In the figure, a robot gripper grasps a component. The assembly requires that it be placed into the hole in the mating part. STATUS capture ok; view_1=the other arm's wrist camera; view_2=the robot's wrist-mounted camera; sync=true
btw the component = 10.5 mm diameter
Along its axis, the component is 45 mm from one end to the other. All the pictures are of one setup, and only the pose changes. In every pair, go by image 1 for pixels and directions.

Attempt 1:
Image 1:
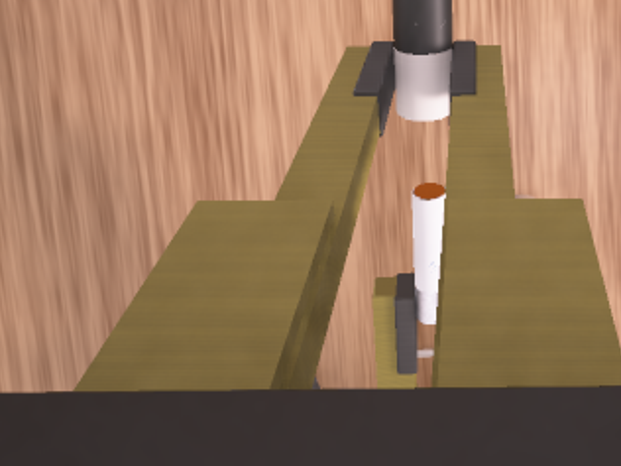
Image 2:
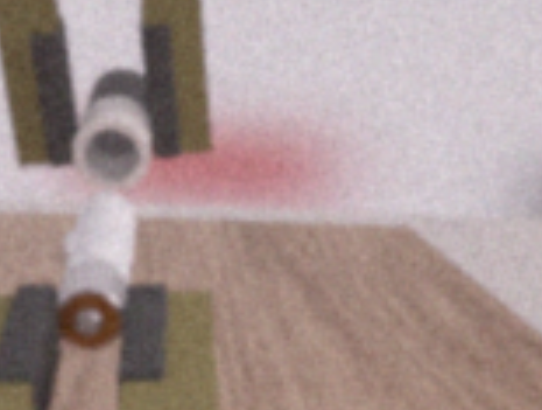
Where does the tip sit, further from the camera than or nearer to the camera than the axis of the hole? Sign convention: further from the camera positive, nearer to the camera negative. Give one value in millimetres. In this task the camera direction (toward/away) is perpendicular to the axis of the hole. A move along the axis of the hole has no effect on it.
3.9
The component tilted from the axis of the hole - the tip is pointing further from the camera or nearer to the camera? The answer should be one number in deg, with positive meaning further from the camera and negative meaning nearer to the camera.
0

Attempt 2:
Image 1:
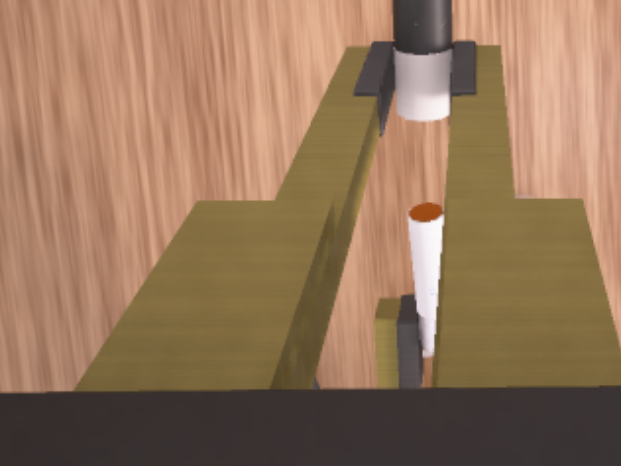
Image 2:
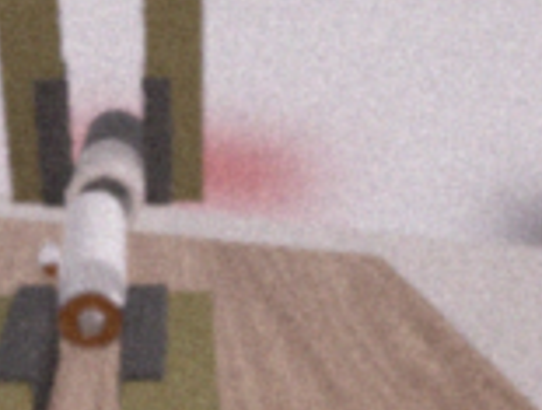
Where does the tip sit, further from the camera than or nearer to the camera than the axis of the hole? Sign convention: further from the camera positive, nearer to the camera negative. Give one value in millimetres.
-6.5
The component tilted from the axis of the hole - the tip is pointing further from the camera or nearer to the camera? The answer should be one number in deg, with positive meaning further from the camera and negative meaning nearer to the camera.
0

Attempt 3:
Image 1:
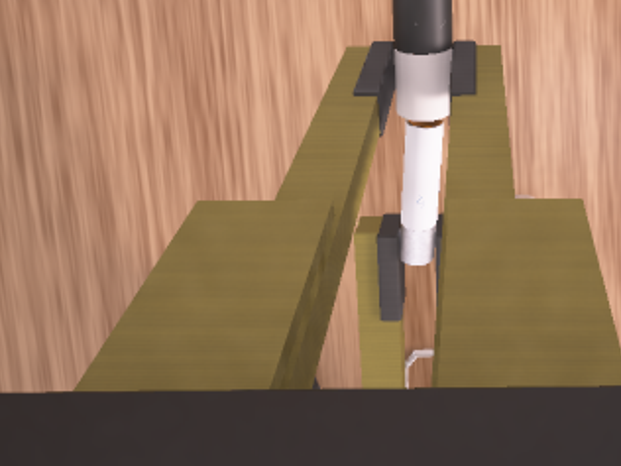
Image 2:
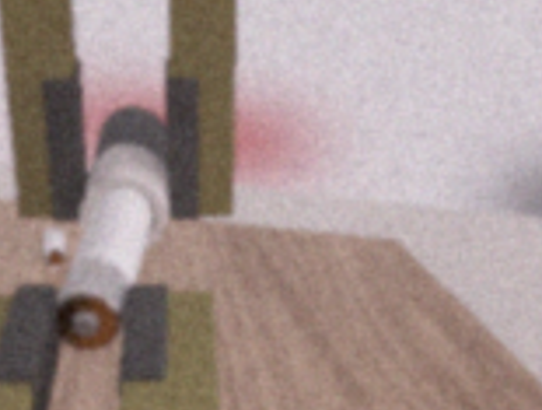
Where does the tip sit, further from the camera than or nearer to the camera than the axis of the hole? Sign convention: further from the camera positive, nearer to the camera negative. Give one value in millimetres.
-1.5

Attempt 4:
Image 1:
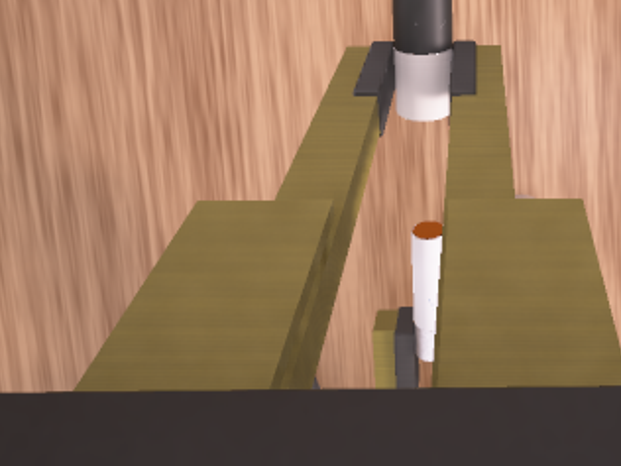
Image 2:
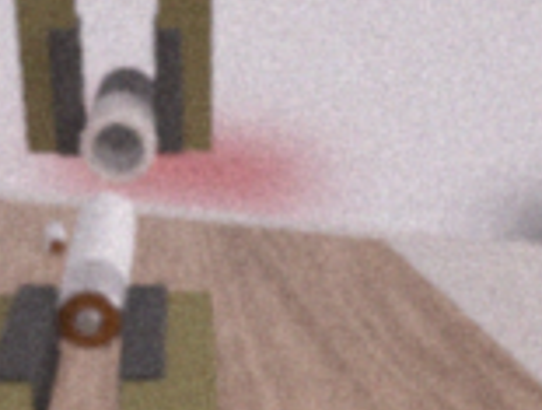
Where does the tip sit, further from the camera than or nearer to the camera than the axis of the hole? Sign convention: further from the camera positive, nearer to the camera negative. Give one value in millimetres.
1.8
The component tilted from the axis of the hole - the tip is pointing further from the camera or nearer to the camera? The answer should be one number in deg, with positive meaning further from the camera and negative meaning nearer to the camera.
0

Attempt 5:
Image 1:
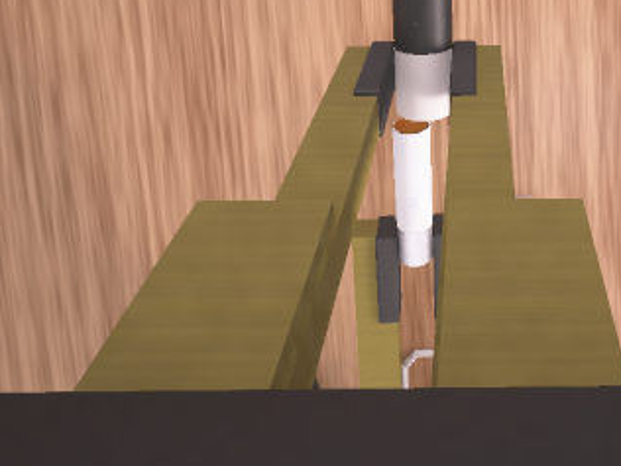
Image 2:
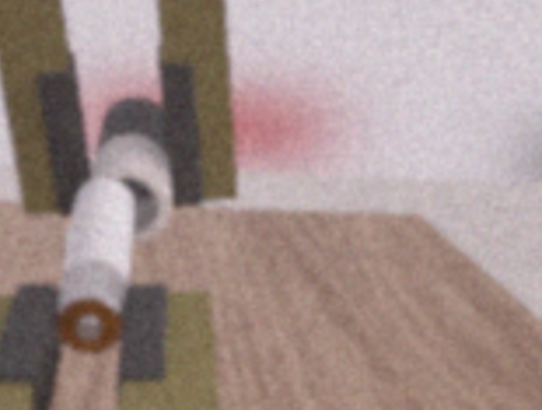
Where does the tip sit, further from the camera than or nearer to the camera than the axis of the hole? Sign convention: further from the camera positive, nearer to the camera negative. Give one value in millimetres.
-1.8
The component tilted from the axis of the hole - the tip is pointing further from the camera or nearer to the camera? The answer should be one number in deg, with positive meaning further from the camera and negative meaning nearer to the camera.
-3

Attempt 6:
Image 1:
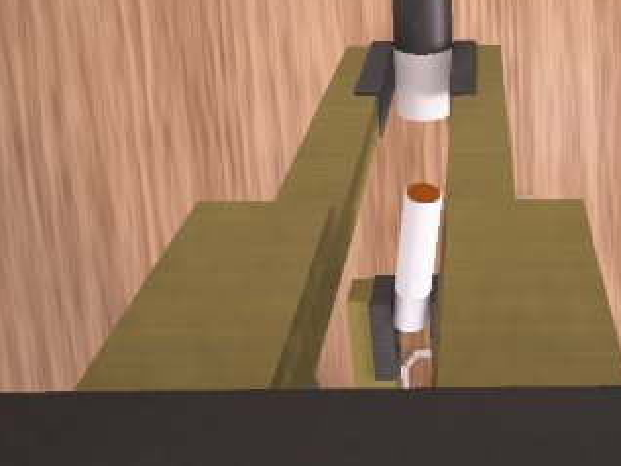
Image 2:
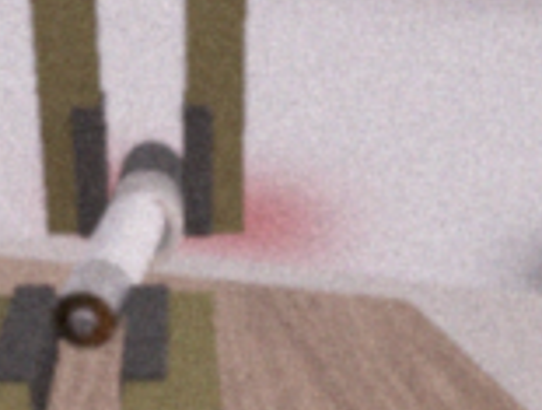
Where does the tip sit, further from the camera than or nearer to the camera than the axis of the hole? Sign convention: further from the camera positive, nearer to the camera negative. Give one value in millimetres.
-9.2
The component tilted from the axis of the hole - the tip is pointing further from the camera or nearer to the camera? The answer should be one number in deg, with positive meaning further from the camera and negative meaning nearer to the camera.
-3
